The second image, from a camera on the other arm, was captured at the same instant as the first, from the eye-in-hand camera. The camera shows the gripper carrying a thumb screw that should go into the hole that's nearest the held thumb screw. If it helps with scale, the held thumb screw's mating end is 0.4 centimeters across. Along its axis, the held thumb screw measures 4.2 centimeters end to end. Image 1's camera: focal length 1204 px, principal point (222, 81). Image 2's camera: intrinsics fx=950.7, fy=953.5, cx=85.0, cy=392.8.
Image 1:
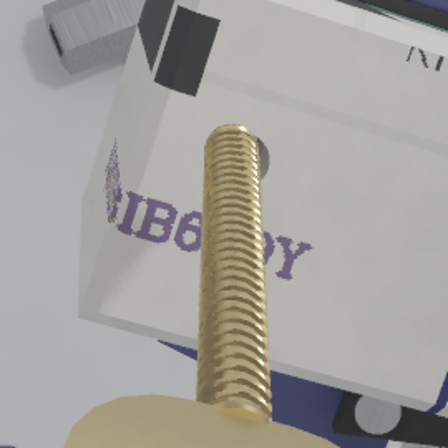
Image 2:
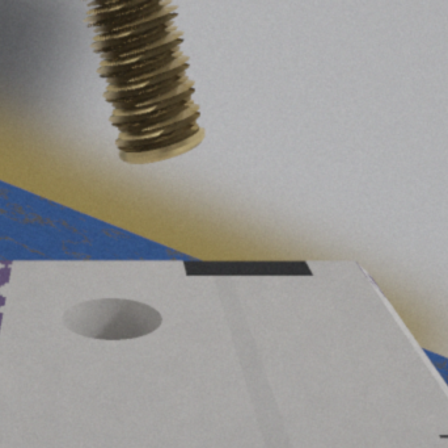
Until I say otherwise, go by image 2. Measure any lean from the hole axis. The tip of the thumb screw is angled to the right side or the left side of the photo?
It is angled to the right side.

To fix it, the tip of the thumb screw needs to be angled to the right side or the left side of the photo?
It needs to be angled to the left side.

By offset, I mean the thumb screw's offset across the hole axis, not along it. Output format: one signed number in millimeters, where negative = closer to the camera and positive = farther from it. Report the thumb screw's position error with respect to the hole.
2.5

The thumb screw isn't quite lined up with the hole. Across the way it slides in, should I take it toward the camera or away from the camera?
toward

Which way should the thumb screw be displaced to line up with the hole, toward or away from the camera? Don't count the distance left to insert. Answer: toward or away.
toward

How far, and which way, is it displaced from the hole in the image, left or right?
2.1 mm right

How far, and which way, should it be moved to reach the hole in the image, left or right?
2.1 mm left
